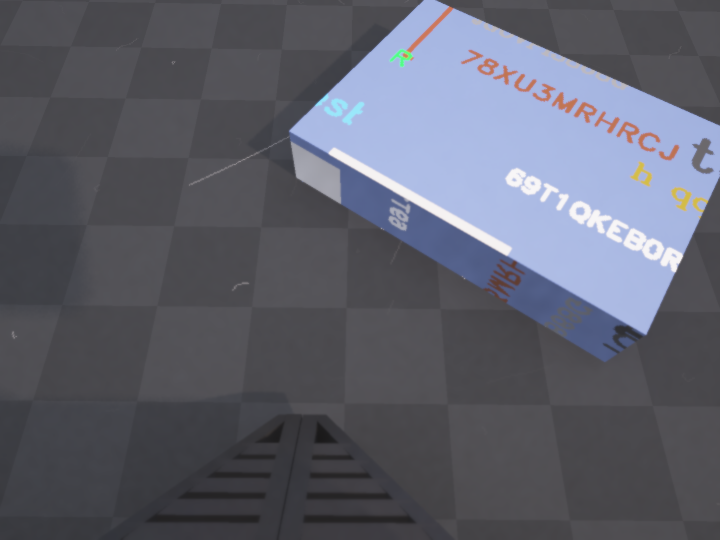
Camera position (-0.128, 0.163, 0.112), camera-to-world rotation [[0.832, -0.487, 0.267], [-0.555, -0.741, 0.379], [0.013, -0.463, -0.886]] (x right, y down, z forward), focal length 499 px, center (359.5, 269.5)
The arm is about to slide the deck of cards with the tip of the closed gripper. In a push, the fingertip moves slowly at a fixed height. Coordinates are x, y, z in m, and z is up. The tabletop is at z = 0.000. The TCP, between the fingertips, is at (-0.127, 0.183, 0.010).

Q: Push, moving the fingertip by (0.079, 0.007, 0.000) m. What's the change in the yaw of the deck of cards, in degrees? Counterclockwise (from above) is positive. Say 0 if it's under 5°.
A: 24

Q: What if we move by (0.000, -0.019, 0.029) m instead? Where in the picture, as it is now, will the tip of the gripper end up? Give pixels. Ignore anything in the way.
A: (357, 518)

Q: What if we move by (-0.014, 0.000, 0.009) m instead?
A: (229, 468)
